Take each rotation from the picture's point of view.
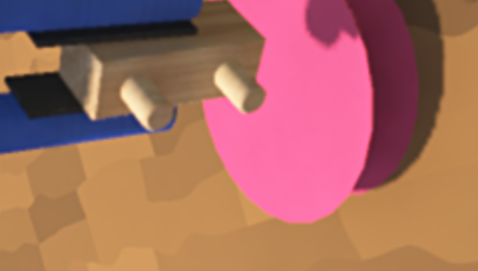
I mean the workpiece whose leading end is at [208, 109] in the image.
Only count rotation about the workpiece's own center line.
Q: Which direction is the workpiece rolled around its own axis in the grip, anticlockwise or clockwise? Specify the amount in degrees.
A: anticlockwise, 2°
